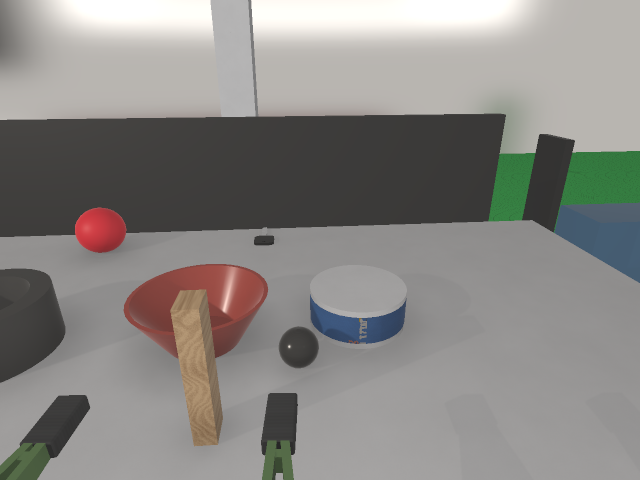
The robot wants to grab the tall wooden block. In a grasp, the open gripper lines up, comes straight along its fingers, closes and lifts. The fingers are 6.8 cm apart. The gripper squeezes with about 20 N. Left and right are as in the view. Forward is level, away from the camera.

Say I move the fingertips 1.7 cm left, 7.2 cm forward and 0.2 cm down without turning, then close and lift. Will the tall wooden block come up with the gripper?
Yes.
